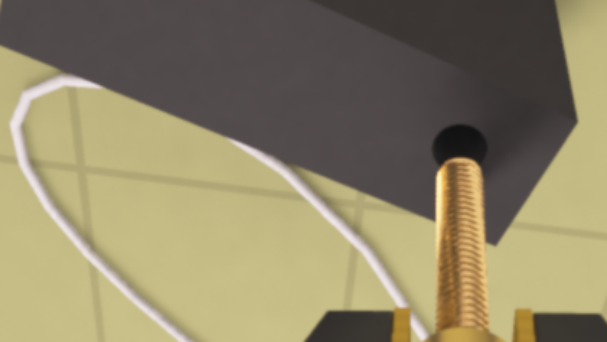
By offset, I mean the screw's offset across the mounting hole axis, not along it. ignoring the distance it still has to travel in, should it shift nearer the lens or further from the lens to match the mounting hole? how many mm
nearer the lens, 4 mm
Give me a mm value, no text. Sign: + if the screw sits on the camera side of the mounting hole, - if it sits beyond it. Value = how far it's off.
-4
